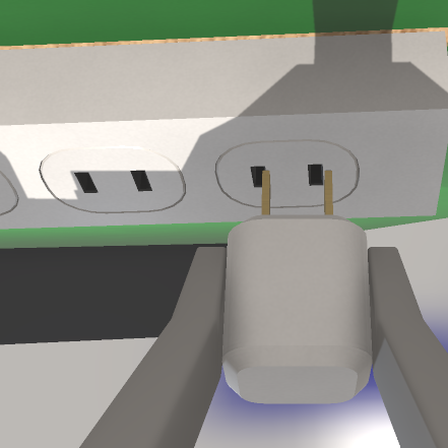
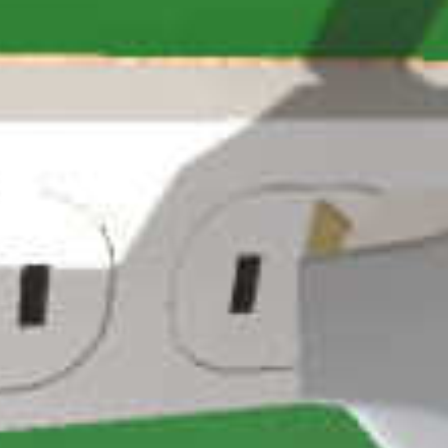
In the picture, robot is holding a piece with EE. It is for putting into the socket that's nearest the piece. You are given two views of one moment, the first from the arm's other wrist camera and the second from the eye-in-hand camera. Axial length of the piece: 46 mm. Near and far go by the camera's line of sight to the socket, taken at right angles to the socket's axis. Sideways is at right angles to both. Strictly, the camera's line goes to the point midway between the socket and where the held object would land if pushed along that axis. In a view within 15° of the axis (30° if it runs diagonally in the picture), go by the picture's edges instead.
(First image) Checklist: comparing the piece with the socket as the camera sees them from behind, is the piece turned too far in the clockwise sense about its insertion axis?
Yes
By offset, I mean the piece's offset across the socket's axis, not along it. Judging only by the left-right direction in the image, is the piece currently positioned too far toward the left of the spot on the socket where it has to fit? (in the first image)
No
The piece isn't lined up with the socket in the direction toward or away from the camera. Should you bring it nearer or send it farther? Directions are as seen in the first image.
Farther
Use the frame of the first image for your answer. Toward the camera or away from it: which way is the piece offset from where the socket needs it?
Toward
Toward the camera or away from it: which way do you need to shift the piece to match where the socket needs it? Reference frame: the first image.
Away
